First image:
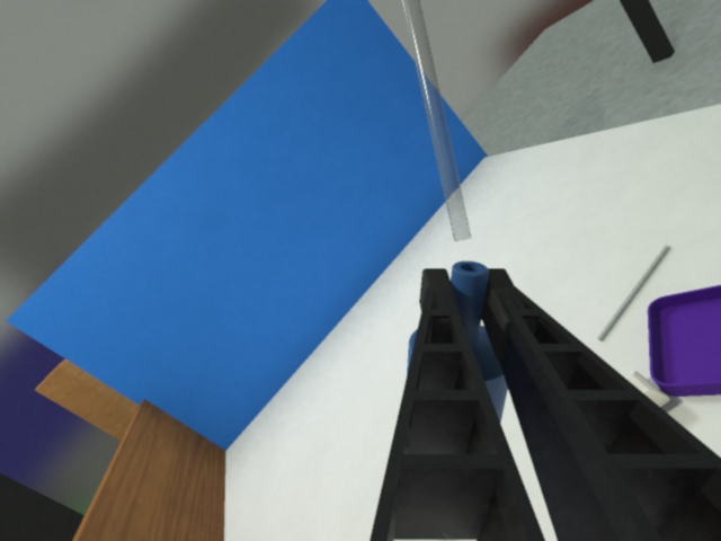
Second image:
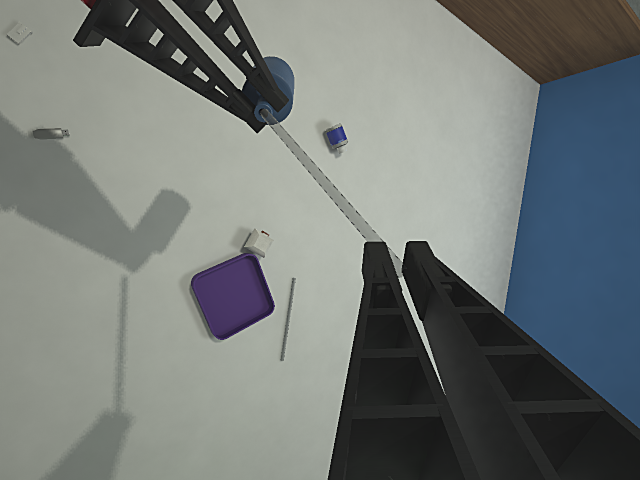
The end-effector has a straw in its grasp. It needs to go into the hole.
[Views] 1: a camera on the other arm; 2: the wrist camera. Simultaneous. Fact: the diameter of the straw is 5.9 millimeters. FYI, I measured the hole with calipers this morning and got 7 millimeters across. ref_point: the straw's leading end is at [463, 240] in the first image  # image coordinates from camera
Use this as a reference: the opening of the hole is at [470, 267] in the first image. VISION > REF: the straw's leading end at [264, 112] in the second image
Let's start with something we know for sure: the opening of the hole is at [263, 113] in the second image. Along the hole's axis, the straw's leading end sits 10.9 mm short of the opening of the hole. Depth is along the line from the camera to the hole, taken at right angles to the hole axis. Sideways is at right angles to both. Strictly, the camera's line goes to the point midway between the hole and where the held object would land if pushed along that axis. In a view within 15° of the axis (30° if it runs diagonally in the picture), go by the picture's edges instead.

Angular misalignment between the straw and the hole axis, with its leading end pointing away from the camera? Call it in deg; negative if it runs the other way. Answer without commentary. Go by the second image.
0
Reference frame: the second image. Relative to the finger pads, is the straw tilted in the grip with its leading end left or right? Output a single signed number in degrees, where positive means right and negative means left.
-27
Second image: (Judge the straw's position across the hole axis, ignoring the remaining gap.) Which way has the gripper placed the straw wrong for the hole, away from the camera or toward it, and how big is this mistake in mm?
Toward the camera, 4.2 mm.
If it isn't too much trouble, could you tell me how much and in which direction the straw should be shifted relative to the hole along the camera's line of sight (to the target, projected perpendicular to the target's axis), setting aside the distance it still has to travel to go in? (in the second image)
4.2 mm away from the camera
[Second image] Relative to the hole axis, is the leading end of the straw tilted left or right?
left
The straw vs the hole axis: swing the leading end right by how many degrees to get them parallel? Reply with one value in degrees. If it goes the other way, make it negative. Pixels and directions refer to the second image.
29
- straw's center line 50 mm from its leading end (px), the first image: [431, 96]
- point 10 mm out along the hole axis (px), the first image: [473, 241]
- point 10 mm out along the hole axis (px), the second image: [261, 118]
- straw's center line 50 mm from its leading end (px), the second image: [297, 151]
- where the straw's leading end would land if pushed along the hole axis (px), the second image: [265, 108]
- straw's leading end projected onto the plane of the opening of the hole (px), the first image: [459, 269]
